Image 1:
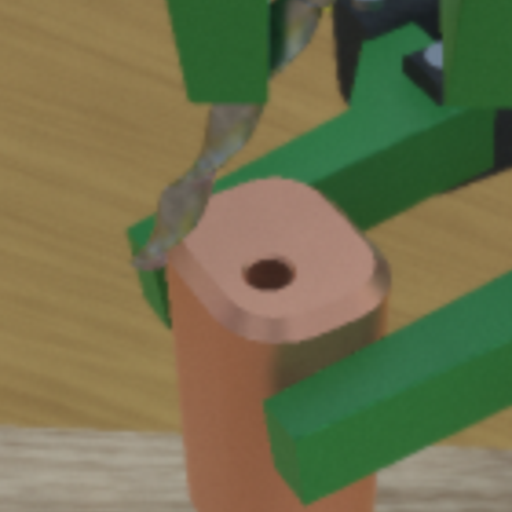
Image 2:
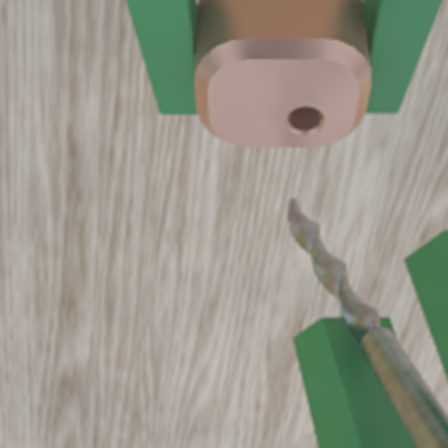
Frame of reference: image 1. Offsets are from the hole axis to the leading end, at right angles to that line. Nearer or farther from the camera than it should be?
nearer
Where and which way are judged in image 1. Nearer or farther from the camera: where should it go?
farther
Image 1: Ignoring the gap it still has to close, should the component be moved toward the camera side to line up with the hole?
No
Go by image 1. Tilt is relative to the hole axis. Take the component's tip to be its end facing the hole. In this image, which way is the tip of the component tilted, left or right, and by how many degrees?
Left, 28 degrees
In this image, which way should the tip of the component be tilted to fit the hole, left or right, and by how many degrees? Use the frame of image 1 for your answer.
Right, 28 degrees
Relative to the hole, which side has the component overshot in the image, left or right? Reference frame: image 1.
Left
